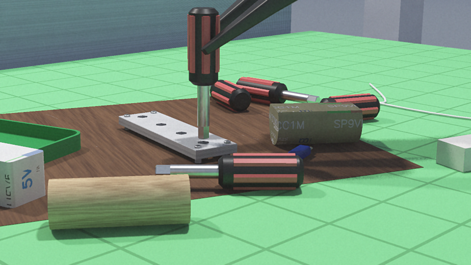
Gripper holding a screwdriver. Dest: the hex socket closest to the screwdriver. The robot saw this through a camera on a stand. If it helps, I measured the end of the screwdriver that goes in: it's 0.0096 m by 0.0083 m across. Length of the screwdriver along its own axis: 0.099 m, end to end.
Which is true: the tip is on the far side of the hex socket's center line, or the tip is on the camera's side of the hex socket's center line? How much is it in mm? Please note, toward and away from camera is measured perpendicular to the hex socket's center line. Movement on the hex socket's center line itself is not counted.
Unclear from this view: probably between 8.0 mm to the camera's side and 5.0 mm to the far side. A closer look or another angle would help.
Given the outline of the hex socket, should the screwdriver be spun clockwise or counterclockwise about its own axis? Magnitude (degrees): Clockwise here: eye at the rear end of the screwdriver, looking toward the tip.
Hard to tell from this view: probably between 19° clockwise and 19° counterclockwise. I'd look again from closer, or from another side.
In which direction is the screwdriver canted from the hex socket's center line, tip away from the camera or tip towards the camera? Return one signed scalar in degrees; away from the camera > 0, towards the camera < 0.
0
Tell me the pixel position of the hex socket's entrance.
(203, 142)
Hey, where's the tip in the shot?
(203, 138)
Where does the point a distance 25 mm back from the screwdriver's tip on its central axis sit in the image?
(203, 106)
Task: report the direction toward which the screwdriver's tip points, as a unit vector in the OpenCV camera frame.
[-0.01, 0.97, 0.25]
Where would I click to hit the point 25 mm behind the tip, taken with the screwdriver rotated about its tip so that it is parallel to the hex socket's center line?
(203, 106)
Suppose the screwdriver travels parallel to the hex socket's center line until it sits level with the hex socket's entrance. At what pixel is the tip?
(203, 142)
